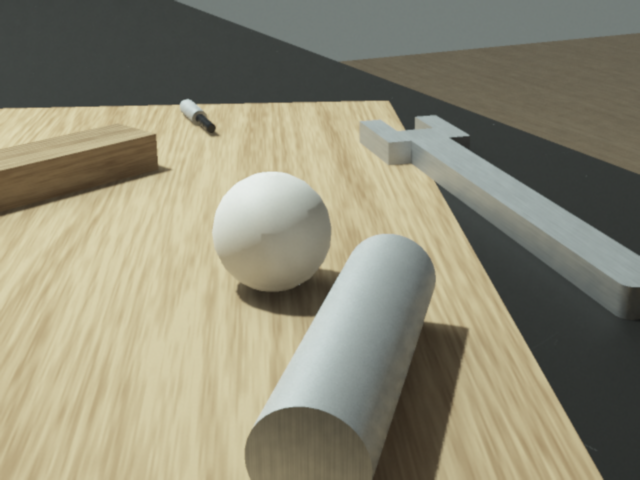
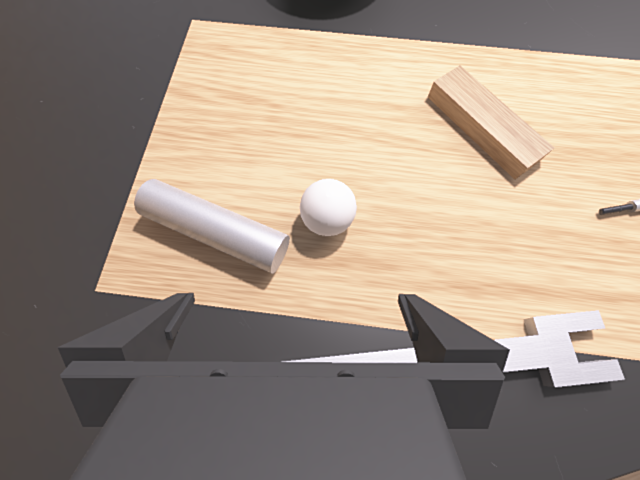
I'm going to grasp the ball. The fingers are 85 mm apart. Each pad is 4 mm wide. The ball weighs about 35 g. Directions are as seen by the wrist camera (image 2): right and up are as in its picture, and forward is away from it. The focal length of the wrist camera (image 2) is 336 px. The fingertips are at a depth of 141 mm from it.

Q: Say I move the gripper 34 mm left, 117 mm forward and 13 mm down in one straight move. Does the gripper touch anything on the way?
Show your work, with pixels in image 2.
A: Path of the gripper's tip: (296, 296) to (262, 288)
Height above the table: 143 mm to 28 mm
Nothing is in the way.
Answer: No.

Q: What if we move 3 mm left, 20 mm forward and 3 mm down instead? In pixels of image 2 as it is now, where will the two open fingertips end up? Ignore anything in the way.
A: (204, 296) and (381, 296)
